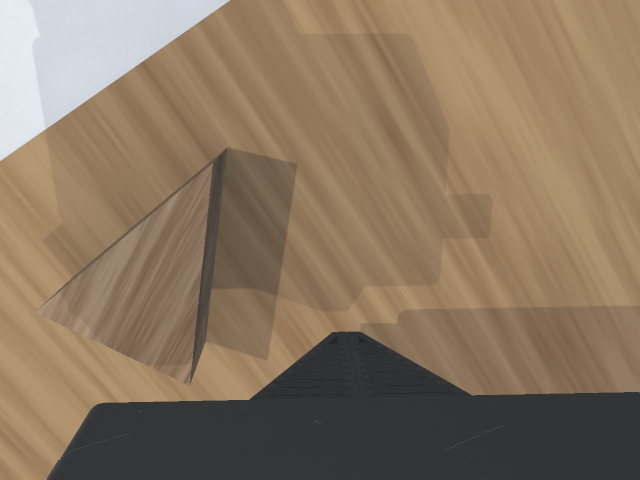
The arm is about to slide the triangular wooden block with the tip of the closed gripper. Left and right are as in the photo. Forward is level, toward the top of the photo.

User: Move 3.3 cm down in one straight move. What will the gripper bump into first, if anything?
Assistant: The table
